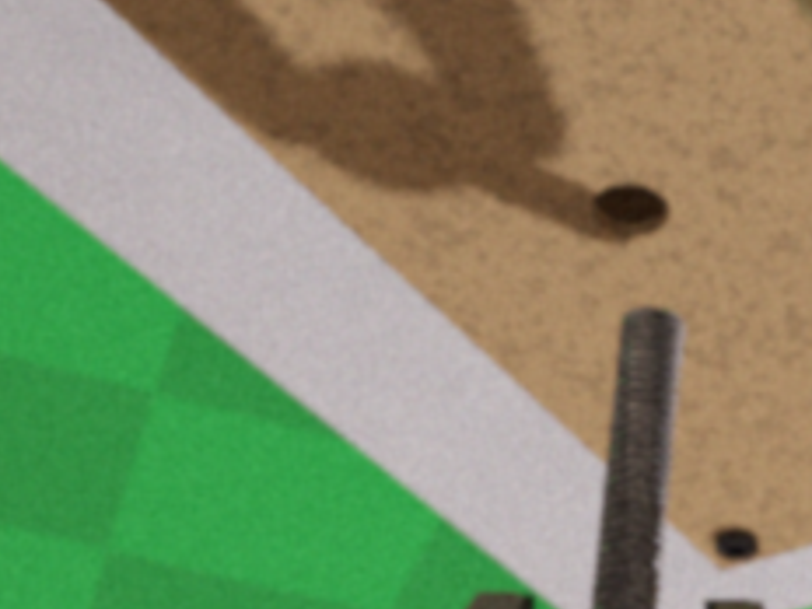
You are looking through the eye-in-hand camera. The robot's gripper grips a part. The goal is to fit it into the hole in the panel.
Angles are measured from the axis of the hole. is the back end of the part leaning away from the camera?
yes

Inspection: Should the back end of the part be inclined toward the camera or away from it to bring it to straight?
The back end should be inclined 9° toward the camera.

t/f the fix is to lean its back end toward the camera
true

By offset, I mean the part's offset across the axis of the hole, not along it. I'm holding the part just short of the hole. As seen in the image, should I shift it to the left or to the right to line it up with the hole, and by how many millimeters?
To the left, 3 mm

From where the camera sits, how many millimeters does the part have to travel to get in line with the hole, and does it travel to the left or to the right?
3 mm, to the left

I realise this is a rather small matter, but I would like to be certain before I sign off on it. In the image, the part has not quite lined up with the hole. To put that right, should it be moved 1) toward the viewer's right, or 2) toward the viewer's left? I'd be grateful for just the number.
2

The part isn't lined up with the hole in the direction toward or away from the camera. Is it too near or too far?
Too far

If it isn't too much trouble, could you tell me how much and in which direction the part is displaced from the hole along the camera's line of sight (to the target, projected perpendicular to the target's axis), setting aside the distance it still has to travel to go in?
5 mm away from the camera

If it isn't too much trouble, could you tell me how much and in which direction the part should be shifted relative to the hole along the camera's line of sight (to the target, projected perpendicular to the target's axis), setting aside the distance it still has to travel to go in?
5 mm toward the camera
